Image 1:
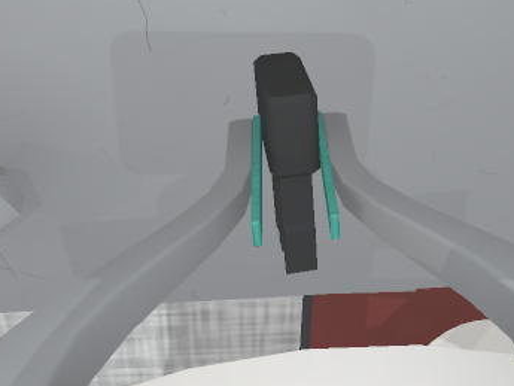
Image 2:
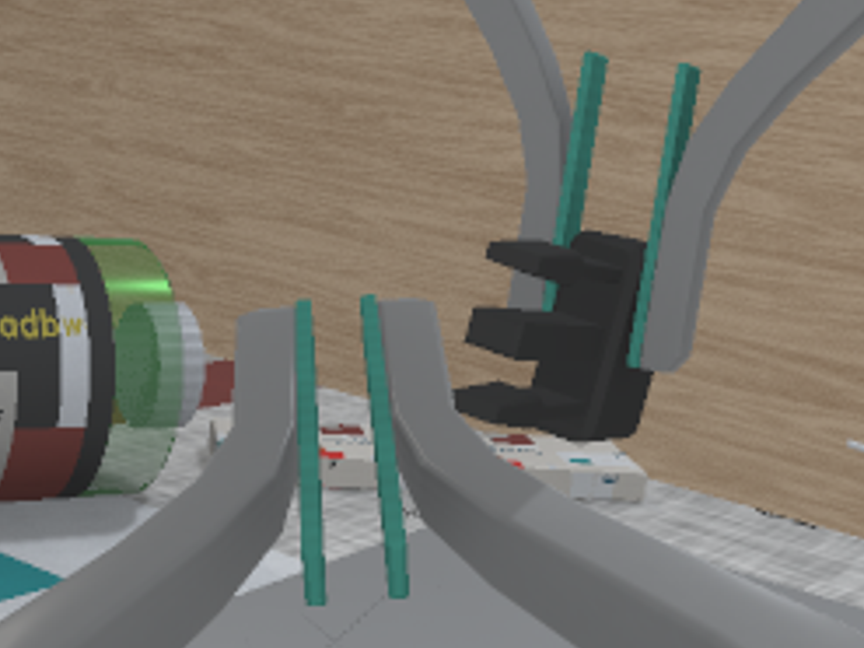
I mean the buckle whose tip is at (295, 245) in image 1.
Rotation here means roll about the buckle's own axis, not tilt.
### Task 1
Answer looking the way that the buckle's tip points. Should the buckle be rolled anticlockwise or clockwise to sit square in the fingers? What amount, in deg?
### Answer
clockwise, 6°
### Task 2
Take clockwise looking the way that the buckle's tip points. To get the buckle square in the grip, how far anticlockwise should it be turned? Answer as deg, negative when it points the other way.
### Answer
-6
